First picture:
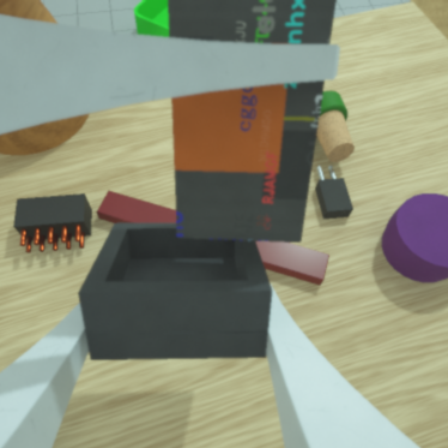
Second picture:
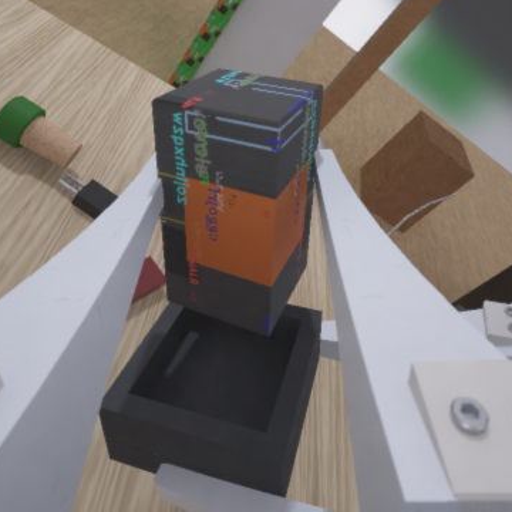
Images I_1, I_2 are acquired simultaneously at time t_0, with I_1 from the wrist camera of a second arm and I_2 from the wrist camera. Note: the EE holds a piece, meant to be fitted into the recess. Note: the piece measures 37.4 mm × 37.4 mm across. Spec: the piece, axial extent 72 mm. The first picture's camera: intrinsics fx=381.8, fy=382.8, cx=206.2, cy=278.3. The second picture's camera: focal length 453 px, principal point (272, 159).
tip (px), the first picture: (238, 217)
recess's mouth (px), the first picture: (179, 250)
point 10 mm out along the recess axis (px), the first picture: (178, 224)
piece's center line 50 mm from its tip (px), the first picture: (247, 47)
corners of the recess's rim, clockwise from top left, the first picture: (127, 228), (235, 227), (248, 280), (104, 281)
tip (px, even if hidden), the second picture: (240, 284)
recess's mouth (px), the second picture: (222, 353)
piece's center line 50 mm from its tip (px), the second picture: (242, 160)
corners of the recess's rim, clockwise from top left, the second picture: (191, 295), (301, 319), (266, 433), (127, 393)
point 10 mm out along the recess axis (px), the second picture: (221, 330)
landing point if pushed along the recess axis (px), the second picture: (241, 309)
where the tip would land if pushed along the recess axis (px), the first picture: (237, 249)

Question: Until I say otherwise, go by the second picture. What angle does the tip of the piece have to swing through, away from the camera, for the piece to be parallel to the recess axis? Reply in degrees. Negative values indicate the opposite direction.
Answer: -1

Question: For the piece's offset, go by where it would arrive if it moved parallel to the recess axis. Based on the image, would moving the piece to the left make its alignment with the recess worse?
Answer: No

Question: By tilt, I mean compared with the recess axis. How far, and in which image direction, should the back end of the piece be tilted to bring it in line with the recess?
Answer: 2° to the left

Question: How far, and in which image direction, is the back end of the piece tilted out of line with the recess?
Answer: 2° to the right

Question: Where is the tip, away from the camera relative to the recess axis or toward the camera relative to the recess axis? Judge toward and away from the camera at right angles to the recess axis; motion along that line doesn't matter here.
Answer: away

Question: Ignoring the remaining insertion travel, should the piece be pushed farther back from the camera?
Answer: No.

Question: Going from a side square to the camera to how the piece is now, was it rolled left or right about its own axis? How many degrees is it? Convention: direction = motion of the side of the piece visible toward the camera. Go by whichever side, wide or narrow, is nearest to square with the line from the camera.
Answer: left, 25°

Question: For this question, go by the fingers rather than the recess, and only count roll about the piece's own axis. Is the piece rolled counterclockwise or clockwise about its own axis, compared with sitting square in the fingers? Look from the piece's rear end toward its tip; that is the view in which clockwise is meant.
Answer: clockwise

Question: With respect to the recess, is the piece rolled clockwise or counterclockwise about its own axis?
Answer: clockwise

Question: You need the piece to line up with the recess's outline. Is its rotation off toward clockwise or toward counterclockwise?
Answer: It's off toward clockwise.

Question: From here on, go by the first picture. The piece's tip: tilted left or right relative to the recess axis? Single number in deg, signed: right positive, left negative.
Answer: 0
